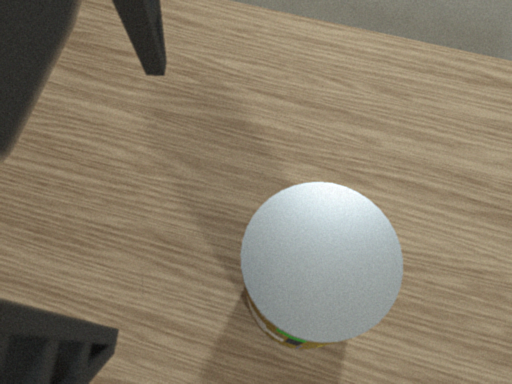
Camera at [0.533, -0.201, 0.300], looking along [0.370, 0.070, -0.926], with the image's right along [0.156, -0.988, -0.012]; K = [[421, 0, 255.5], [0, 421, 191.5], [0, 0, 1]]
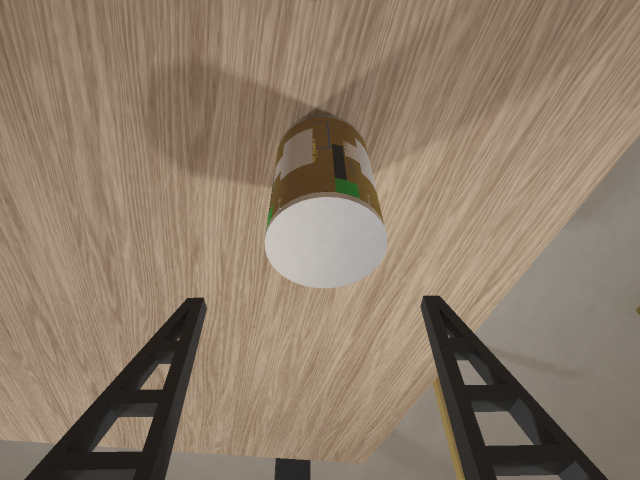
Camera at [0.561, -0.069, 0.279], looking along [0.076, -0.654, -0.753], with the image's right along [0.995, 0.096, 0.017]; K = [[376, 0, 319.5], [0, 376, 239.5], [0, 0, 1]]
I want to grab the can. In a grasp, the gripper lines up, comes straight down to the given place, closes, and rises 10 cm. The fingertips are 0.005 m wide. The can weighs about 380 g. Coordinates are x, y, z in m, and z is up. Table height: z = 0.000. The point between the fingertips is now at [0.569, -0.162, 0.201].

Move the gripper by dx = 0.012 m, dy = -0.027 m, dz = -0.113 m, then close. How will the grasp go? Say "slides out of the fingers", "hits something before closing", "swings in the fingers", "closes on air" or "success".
slides out of the fingers

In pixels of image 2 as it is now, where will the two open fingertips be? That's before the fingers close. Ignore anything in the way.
[271, 183] and [387, 183]

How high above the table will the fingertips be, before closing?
0.088 m

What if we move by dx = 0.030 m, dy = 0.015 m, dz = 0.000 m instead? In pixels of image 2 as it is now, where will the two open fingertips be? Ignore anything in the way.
[302, 275] and [532, 273]

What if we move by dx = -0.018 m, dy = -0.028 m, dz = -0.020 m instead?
[177, 306] and [347, 304]

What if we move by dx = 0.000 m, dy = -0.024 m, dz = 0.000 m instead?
[212, 346] and [403, 344]

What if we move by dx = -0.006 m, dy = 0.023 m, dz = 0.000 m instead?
[173, 247] and [422, 245]

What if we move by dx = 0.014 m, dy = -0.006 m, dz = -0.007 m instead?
[254, 300] and [452, 298]

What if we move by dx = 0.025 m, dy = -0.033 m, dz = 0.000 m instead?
[281, 362] and [461, 360]

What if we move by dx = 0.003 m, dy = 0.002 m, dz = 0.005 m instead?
[212, 312] and [437, 310]
